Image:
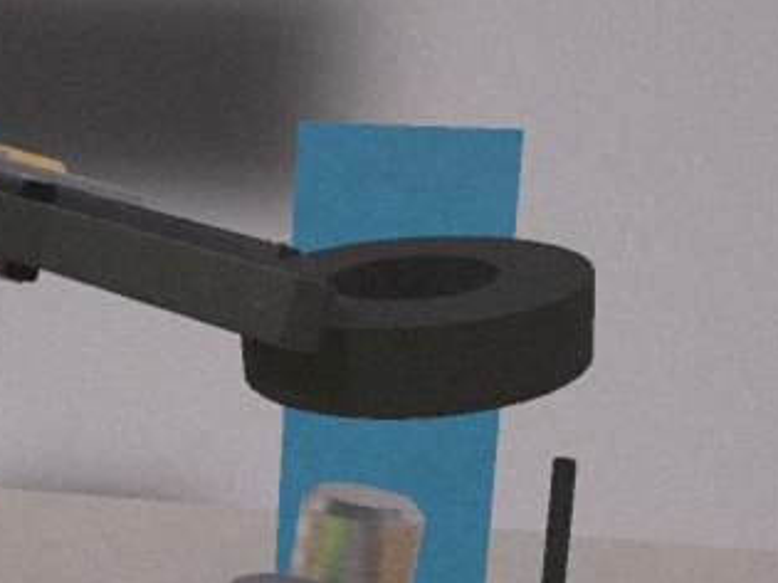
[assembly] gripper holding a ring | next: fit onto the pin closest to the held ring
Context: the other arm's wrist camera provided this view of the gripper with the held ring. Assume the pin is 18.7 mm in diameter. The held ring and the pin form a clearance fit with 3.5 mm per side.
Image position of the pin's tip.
(365, 495)
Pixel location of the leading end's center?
(415, 360)
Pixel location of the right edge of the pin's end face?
(413, 503)
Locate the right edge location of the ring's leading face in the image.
(593, 353)
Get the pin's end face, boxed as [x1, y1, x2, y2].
[317, 482, 413, 508]
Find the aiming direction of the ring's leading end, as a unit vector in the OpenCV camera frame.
[0.09, 0.91, 0.40]
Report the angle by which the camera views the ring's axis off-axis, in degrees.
72.2 deg
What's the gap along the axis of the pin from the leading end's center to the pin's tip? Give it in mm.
20 mm
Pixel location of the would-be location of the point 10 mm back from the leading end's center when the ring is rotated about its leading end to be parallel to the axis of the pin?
(427, 294)
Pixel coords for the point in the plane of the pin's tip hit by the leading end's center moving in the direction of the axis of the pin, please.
(391, 490)
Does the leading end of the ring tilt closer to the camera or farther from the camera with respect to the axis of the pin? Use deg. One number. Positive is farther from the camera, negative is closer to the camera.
12.0
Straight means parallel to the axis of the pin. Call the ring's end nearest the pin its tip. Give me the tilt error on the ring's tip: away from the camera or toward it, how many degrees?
Away from the camera, 12.0°
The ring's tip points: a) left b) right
b
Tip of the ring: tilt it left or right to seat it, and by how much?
Left by 12.3°
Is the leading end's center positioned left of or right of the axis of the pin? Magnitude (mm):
Right, 4 mm
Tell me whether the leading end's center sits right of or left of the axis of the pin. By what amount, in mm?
Right, 4 mm
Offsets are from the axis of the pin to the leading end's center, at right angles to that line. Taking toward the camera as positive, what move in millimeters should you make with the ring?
7 mm
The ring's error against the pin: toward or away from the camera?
Away
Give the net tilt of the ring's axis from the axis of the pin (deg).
17.1 deg
